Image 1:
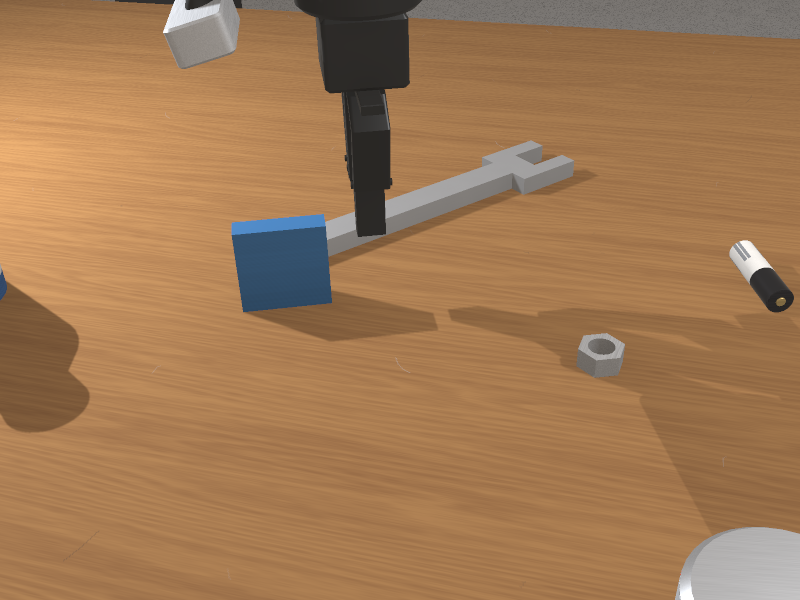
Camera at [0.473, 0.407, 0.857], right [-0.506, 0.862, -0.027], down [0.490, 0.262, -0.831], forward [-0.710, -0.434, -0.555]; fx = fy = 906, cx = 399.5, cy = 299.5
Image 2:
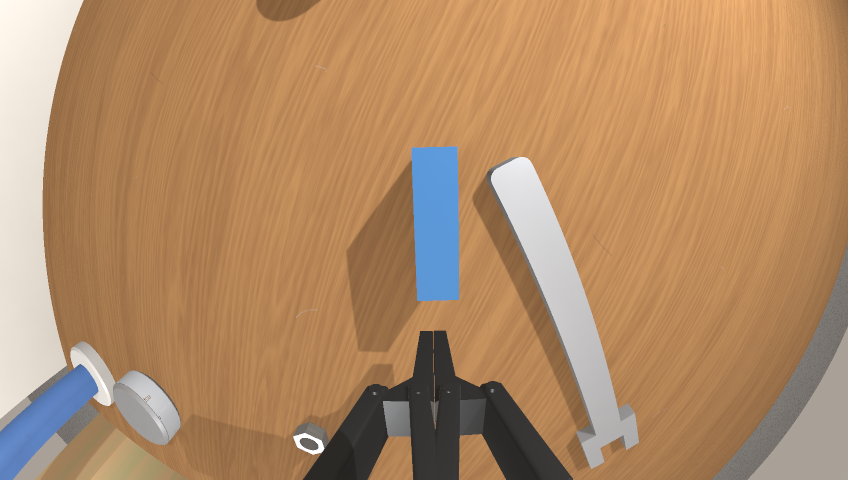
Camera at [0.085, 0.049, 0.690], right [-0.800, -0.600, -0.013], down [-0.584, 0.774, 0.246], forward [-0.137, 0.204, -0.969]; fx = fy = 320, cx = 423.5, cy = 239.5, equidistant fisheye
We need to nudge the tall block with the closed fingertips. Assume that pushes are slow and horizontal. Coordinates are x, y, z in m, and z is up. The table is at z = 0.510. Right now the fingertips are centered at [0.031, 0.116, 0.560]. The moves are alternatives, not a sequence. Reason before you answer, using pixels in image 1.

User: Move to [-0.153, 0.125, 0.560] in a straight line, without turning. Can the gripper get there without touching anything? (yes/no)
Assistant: Path of the gripper's tip: [370, 231] to [501, 134]
Height above the table: 0.050 m to 0.050 m
Nothing is in the way.
Answer: yes

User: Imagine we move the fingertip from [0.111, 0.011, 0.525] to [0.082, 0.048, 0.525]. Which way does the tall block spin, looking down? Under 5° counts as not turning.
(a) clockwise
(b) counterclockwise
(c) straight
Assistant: Center of mass: [283, 263]
Path: [179, 293] to [249, 286]
Looking along the push, its line passes 0.001 m left of the center of mass.
That leaves almost no lever to turn it.
Answer: c

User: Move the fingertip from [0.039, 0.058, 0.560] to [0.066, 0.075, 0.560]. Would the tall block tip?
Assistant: Center of mass: [283, 263]
Path: [292, 217] to [290, 239]
The push is 0.050 m up, and the edge of the base is 0.010 m past the center of mass.
Tipping takes table friction over about 0.2, and most tables have more.
Answer: Yes

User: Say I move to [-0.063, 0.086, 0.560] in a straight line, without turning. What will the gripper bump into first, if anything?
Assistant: Path of the gripper's tip: [370, 231] to [403, 168]
Height above the table: 0.050 m to 0.050 m
Nothing is in the way.
Answer: Nothing
